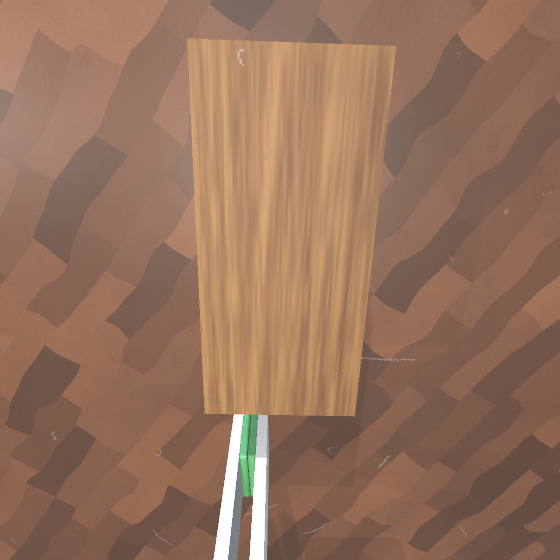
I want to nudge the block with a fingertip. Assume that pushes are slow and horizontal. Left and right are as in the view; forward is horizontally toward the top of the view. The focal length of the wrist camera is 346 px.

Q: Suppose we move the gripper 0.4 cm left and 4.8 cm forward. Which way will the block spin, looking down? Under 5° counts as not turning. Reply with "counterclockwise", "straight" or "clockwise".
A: clockwise
